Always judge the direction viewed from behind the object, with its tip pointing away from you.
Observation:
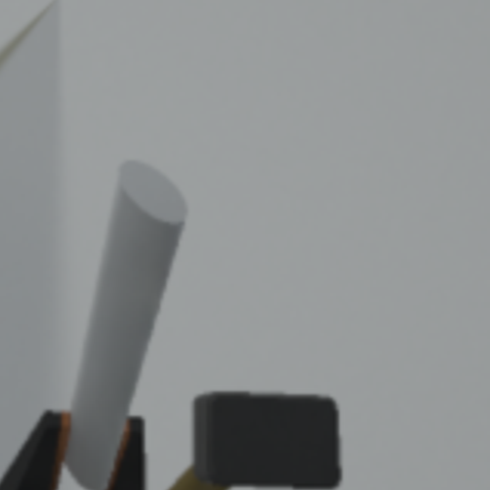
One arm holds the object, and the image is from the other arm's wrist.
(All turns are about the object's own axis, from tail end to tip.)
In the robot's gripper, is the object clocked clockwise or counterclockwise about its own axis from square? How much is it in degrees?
32° clockwise
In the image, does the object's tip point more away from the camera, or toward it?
toward
